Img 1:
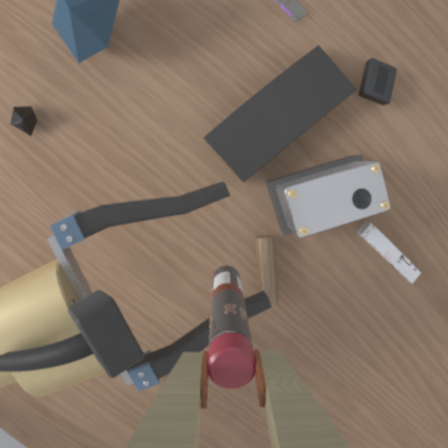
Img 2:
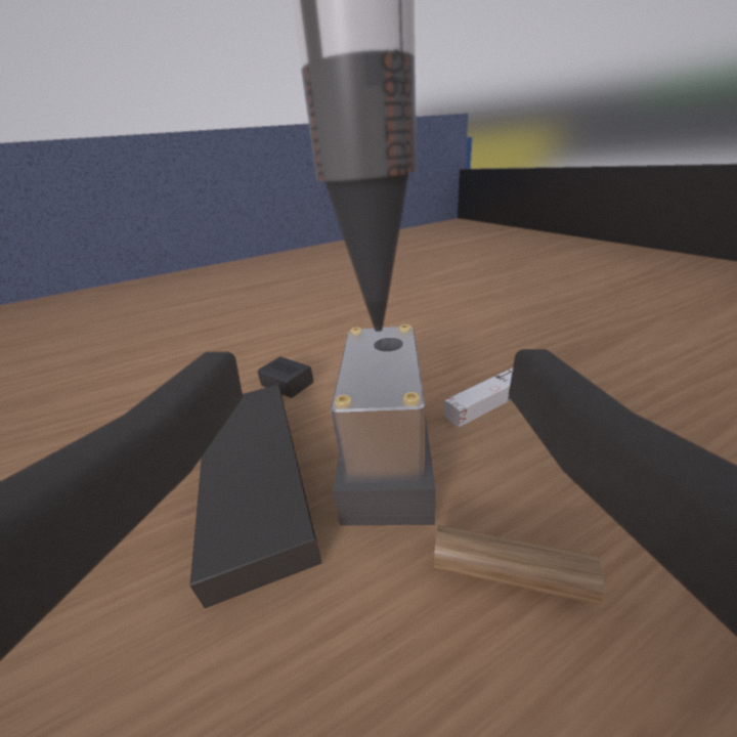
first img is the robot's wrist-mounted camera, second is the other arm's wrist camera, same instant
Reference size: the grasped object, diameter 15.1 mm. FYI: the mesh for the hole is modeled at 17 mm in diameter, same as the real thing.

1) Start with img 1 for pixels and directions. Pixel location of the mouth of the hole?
[361, 198]
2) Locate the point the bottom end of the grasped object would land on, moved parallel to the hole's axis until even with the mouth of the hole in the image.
[223, 245]
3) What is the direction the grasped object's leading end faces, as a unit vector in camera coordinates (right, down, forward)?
[0.04, -0.32, 0.95]
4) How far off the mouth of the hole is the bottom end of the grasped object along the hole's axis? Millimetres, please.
63.3 mm
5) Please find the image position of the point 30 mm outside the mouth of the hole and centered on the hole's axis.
[376, 202]
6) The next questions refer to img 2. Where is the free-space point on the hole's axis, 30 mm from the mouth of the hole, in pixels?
[385, 292]
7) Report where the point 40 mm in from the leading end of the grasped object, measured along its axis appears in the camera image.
[356, 53]
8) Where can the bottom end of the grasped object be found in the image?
[378, 330]
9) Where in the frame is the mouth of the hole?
[388, 344]
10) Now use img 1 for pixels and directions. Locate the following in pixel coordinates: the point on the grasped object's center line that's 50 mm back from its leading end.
[227, 293]
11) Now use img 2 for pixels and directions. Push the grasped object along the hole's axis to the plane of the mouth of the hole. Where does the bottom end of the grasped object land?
[394, 532]
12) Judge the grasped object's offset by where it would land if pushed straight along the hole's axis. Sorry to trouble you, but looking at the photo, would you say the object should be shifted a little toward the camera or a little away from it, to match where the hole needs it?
away
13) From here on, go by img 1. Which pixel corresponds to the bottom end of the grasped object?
[225, 266]
